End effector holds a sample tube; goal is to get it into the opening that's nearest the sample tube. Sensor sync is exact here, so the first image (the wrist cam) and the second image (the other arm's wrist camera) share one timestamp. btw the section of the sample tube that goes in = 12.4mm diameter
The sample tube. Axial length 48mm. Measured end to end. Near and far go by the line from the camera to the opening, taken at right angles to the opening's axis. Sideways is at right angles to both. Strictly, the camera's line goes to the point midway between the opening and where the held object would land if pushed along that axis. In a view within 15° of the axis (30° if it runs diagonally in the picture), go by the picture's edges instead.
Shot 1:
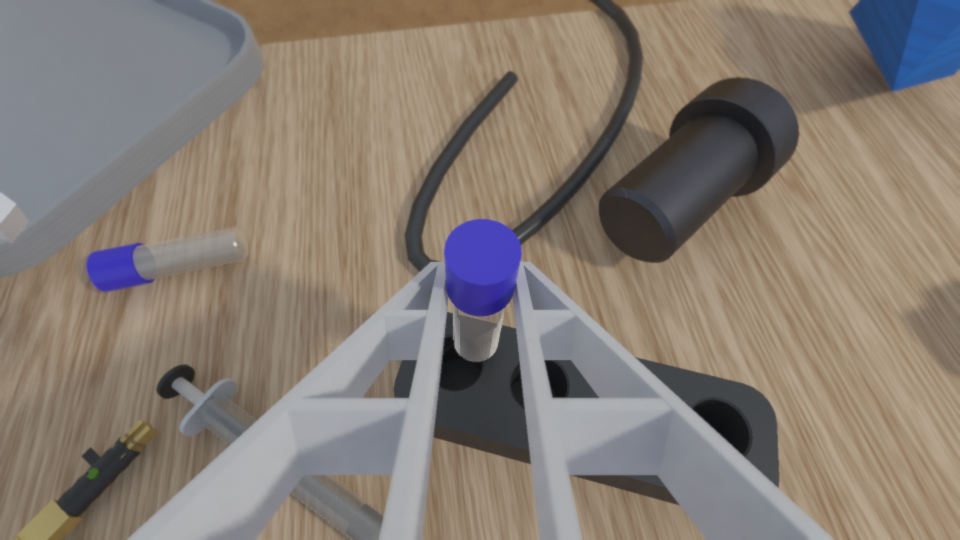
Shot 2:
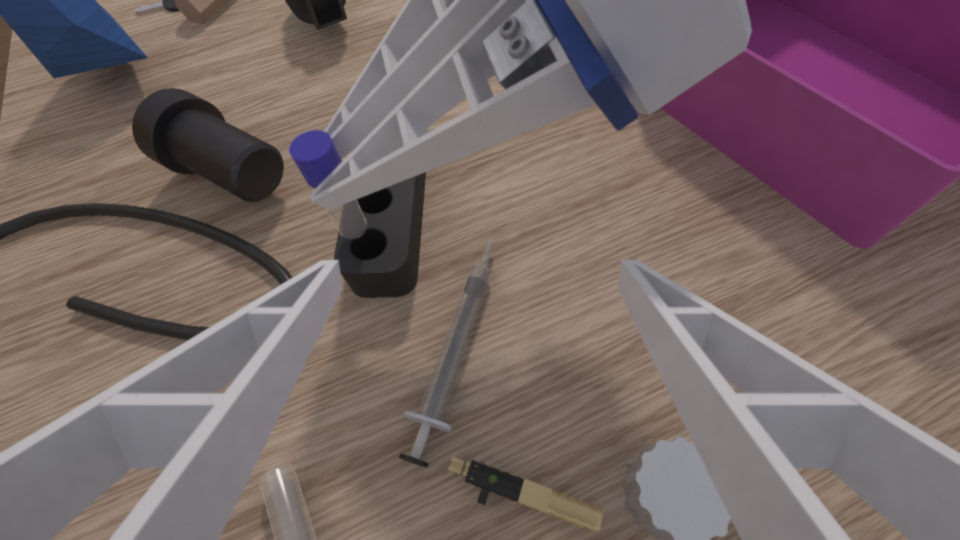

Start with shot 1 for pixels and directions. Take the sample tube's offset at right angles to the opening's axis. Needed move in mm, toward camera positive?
3.5 mm

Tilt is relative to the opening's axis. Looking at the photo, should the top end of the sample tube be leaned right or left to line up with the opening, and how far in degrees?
Left, 2.1°

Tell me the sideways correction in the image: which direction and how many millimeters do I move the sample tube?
Left, 6.4 mm
